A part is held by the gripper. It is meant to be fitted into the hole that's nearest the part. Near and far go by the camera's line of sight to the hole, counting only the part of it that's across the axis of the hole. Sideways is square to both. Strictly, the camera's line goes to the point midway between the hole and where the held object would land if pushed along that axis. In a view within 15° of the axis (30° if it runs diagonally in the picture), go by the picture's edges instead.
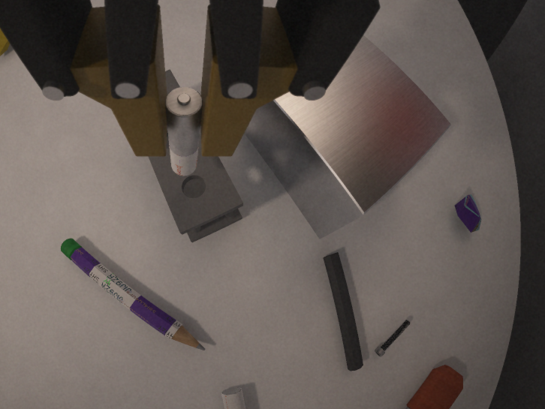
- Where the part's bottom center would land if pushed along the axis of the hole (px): (189, 177)
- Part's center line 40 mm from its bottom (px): (183, 108)

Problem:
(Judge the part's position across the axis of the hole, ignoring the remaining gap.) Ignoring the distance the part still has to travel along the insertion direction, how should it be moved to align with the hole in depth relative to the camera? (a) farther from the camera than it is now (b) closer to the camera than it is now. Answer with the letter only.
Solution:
b

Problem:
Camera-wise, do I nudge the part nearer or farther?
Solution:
nearer
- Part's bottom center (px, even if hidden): (183, 164)
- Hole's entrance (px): (193, 186)
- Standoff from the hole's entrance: 15 mm
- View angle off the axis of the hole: 20 degrees
